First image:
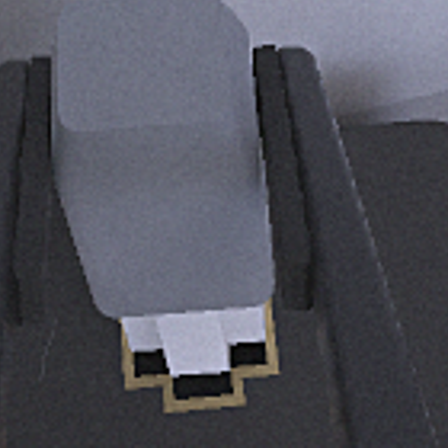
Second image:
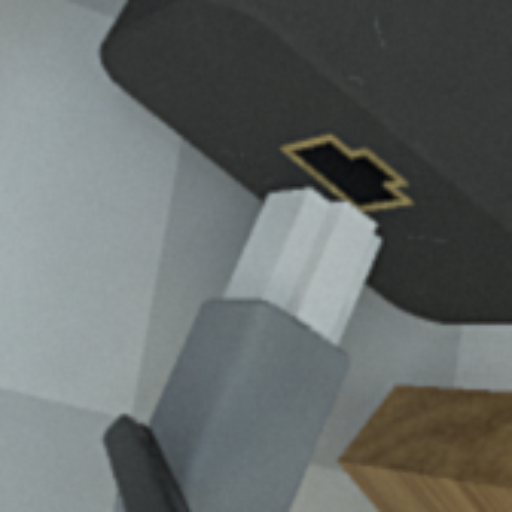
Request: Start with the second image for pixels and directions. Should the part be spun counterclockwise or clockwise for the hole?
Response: Counterclockwise
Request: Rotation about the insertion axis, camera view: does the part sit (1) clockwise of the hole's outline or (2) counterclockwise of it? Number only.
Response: 1
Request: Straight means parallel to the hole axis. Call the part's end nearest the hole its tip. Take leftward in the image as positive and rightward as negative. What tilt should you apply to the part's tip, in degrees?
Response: -3°
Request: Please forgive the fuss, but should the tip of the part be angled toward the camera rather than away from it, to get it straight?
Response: No
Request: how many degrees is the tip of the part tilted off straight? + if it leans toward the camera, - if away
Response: +3°
